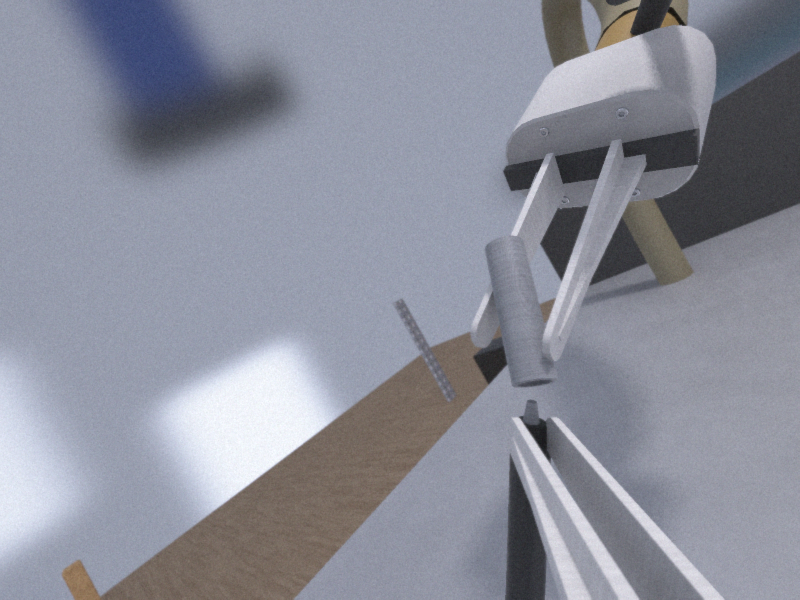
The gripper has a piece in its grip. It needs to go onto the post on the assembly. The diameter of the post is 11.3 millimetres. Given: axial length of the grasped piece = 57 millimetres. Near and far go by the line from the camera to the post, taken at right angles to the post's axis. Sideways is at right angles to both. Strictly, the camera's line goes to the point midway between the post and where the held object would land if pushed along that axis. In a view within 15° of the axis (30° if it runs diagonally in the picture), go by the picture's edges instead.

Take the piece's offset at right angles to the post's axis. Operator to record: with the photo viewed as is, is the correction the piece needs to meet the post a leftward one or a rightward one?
Leftward
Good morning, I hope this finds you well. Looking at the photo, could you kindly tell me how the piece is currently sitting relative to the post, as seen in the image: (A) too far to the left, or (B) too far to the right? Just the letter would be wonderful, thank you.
B
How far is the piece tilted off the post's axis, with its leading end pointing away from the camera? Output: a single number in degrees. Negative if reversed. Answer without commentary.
-26
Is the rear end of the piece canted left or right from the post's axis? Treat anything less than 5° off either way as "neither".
Left
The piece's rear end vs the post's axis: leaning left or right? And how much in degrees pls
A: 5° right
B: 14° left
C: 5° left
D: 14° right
B
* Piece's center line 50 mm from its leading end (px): (507,260)
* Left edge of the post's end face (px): (526,400)
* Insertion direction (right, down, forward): [0.00, 0.99, 0.11]
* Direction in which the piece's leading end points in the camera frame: [0.08, 0.91, -0.40]
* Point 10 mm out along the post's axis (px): (532,373)
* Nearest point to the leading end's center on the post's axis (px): (532,384)
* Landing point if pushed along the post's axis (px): (534,399)
